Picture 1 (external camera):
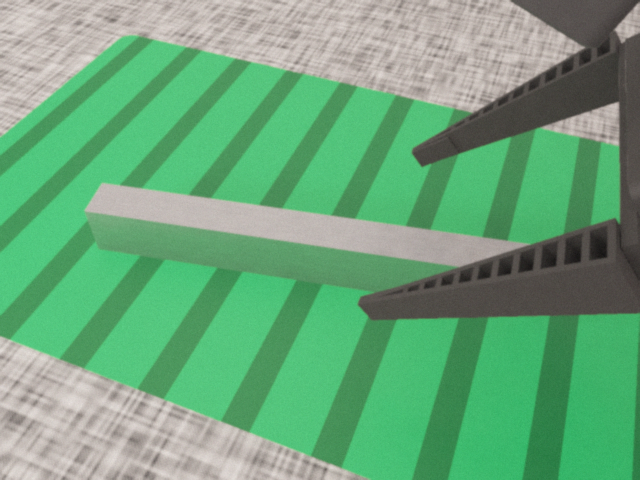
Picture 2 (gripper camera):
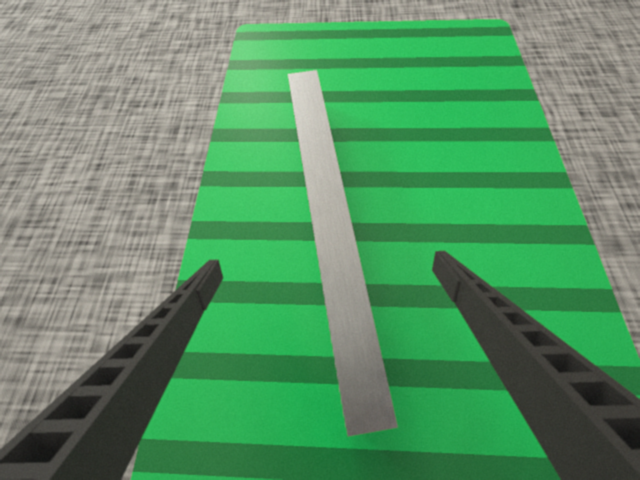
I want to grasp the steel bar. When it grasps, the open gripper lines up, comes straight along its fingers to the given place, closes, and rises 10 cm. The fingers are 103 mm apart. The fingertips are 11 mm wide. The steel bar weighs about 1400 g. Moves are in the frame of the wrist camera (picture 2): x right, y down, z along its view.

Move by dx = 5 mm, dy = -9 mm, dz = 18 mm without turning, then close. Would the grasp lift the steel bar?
No

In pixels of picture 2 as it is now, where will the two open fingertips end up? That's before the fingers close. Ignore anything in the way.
(242, 249) and (428, 241)

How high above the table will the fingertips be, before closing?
38 mm

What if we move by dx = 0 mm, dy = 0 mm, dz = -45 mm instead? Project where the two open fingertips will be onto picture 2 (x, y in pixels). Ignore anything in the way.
(168, 284) and (495, 272)

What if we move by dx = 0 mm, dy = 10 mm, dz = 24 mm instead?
(237, 280) and (415, 274)

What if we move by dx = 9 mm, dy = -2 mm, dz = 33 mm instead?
(255, 259) and (423, 252)
